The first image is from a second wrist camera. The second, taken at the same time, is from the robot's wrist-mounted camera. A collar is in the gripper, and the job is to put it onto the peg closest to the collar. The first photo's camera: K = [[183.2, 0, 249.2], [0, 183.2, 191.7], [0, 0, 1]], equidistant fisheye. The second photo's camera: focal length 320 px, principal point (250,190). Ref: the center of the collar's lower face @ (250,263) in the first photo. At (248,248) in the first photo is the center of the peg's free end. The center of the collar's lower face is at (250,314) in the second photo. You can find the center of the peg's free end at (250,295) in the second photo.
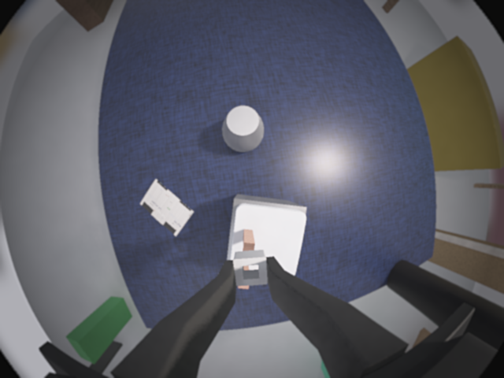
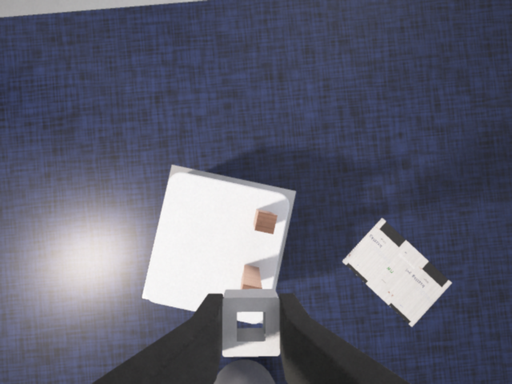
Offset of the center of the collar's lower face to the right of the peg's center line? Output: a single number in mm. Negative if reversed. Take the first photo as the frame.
0
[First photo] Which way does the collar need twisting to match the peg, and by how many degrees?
Clockwise, 12°
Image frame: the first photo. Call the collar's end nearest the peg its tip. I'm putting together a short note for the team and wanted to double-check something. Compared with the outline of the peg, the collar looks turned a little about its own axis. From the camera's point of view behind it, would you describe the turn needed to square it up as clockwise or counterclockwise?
Clockwise
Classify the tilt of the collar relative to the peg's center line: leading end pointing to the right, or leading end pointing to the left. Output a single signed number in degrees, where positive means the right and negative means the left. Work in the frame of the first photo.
2
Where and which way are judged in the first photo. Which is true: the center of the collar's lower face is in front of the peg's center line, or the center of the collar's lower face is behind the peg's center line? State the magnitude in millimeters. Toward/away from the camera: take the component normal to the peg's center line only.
behind, 1 mm
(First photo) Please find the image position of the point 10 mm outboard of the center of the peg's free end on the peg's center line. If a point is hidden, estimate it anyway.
(249,252)
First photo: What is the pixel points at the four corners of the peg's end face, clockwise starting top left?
(243,242), (255,243), (253,254), (242,252)
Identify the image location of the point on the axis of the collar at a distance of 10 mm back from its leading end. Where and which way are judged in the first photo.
(250,270)
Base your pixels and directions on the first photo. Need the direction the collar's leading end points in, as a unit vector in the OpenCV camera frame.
[0.00, -0.08, 1.00]
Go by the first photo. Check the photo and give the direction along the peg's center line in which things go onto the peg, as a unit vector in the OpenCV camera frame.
[-0.03, -0.04, 1.00]
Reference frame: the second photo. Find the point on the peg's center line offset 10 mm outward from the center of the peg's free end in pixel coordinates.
(250,303)
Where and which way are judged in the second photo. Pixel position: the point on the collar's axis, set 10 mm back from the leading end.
(250,324)
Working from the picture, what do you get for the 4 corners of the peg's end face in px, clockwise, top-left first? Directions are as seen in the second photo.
(243,284), (262,288), (258,307), (238,303)
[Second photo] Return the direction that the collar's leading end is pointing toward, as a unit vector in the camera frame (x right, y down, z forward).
[-0.03, 0.07, 1.00]
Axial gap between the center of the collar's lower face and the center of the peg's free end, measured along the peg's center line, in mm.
26 mm
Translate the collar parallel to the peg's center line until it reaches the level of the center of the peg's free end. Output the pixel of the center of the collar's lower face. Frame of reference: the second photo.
(249,293)
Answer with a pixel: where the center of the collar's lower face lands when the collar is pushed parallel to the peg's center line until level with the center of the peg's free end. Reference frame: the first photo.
(249,249)
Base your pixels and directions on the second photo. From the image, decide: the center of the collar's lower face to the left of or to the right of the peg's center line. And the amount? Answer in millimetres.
0 mm
